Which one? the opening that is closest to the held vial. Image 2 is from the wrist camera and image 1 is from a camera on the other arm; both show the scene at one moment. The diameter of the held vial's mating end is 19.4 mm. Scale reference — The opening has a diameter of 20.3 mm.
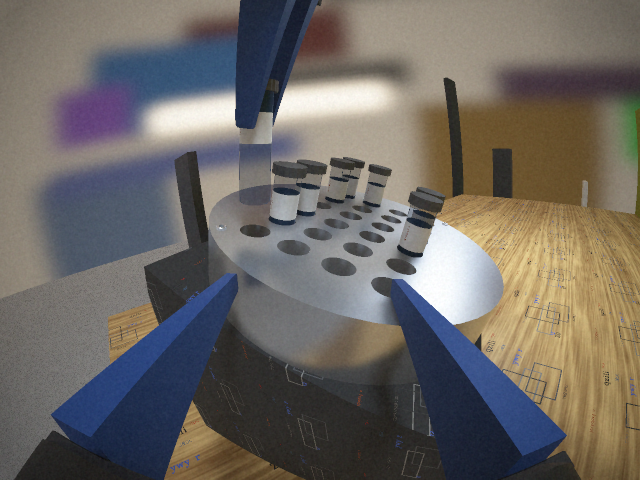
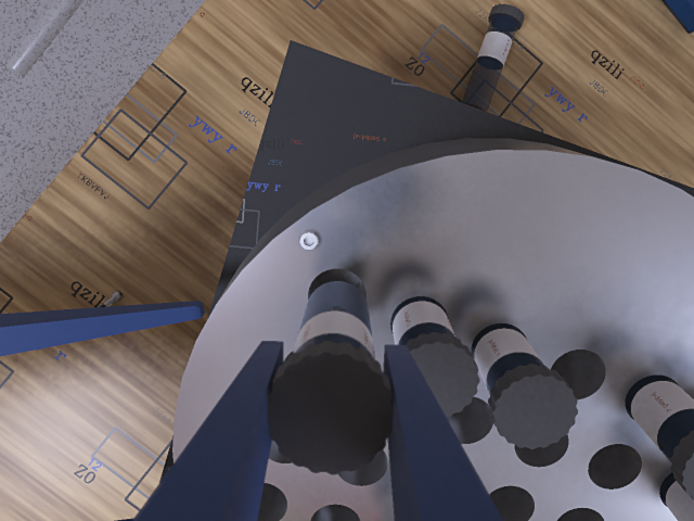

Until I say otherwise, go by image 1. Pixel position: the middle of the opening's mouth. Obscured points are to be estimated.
[255, 230]
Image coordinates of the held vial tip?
[254, 201]
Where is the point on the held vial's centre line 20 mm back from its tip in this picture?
[255, 170]
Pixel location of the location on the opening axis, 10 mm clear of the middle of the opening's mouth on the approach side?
[256, 216]
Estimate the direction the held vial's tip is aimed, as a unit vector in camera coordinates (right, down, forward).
[-0.07, 0.92, 0.39]
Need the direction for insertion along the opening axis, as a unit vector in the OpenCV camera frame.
[-0.18, 0.90, 0.40]
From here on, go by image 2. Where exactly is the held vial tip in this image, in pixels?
[337, 310]
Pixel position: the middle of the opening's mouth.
[337, 296]
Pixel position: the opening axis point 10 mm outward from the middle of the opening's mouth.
[336, 307]
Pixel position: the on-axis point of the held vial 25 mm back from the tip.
[335, 334]
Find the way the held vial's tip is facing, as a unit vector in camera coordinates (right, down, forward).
[0.00, -0.18, 0.98]
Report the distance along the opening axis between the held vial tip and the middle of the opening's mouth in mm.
19.2 mm
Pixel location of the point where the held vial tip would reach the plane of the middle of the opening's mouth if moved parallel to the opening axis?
[338, 290]
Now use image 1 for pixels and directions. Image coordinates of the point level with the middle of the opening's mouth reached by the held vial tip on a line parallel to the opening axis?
[252, 229]
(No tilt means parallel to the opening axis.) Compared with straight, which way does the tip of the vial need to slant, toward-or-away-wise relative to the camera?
Away from the camera
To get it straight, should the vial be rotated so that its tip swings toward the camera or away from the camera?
Away from the camera
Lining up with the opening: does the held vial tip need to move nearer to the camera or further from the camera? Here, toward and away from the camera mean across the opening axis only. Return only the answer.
nearer
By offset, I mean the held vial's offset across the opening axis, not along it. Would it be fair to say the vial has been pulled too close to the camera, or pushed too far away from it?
pushed
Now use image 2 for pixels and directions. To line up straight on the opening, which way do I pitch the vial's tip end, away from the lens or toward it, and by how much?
Toward the lens, 7°
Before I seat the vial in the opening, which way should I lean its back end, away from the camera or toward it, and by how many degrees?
Away from the camera, by 7 degrees.
